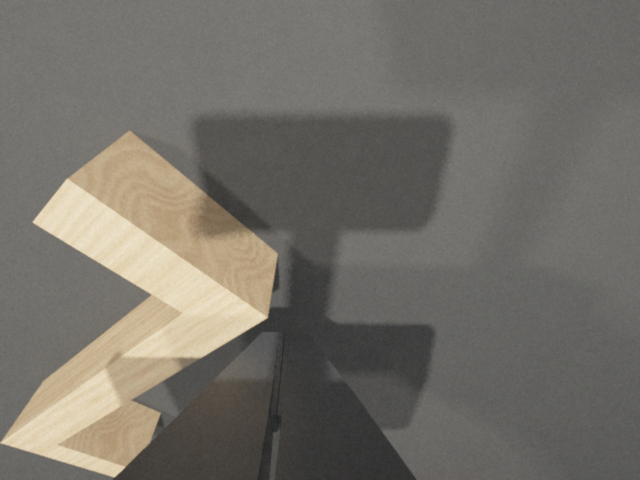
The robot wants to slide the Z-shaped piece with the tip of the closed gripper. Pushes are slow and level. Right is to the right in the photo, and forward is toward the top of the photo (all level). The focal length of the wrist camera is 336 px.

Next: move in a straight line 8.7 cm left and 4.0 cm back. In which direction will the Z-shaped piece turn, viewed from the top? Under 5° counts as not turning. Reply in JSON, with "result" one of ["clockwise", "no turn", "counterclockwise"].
{"result": "no turn"}

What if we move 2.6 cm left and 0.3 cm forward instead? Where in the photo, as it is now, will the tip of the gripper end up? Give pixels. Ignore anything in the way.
(205, 334)

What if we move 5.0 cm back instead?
(293, 413)
